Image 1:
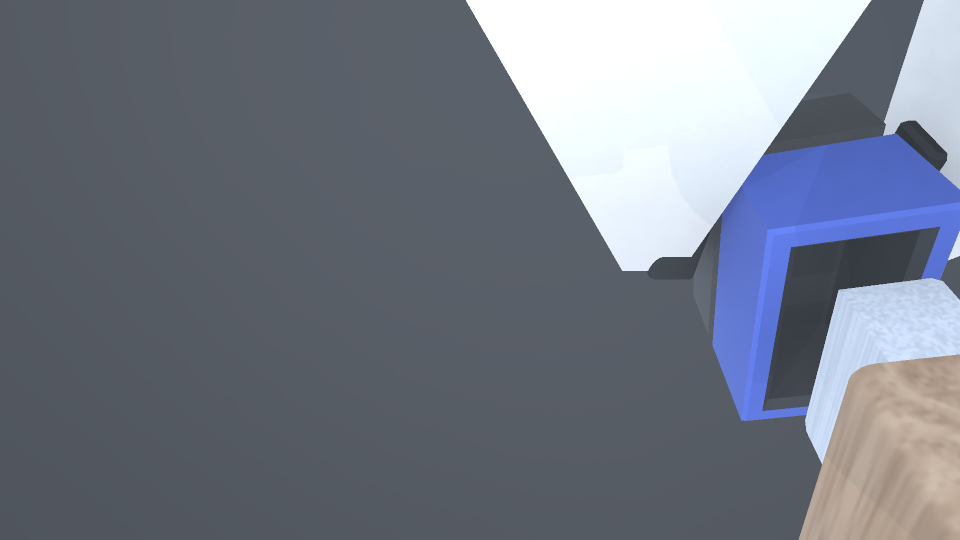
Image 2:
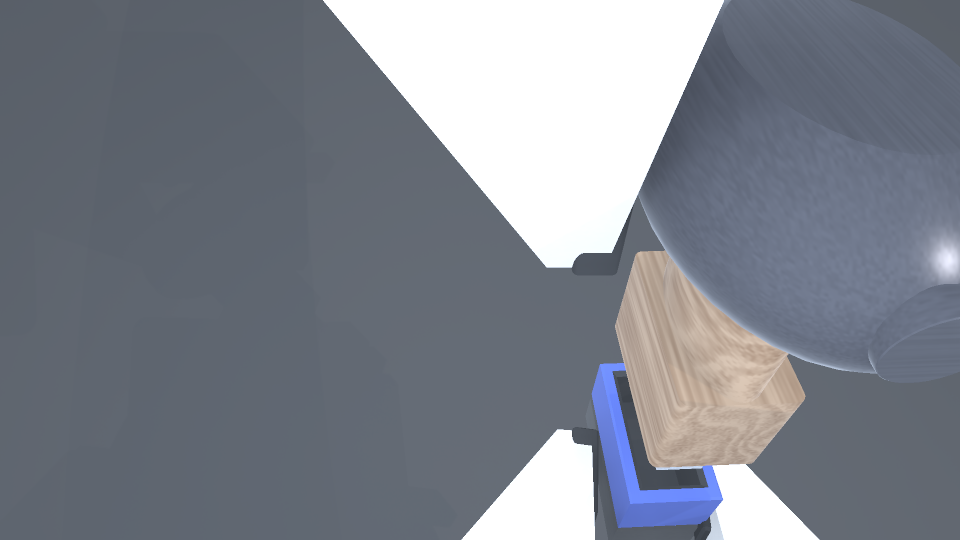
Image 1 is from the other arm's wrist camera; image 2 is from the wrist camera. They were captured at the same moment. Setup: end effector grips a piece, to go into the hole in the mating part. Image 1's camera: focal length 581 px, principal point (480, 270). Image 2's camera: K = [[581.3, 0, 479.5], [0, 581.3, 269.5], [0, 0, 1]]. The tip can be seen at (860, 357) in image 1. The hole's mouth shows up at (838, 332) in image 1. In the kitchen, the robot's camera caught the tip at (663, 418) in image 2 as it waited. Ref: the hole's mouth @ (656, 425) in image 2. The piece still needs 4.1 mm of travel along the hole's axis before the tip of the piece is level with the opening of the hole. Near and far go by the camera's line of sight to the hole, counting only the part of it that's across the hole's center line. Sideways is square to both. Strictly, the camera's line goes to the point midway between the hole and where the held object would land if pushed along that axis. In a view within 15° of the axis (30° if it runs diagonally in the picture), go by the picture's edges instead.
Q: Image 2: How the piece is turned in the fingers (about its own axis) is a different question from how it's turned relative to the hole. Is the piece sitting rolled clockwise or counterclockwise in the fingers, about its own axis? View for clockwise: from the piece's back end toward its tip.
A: Counterclockwise
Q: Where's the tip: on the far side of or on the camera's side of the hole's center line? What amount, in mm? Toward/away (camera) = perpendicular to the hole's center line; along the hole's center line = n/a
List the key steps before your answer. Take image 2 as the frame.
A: Image 2: tip at (663, 418), hole at (656, 425)
Image 1: tip at (860, 357), hole at (838, 332)
Let g be the gap along the axis, d the offset away from image 2's camera, and s the offset to the right in image 2
s ≈ 0.5 mm
In image 2 it looks 1.5 mm out along the axis: 0.53 g + 0.85 d = 1.5
In image 1 it looks 2.8 mm out along the axis: 0.8 g + 0.27 d - 0.54 s = 2.8
Solving: g = 4.1 mm, d = -0.8 mm
Final answer: 0.8 mm to the camera's side
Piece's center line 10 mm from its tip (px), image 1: (921, 452)
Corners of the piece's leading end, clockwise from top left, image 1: (838, 289), (931, 278), (879, 413), (805, 420)
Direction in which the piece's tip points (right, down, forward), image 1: [0.02, -0.65, 0.76]
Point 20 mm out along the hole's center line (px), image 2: (685, 365)
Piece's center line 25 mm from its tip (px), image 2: (702, 337)
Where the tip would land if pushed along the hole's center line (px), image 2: (657, 429)
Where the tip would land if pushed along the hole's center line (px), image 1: (840, 325)
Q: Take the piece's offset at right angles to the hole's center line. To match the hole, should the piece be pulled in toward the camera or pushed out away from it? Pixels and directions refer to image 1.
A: Pushed out
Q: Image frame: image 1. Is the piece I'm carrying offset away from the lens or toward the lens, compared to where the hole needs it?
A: It's offset toward the lens.
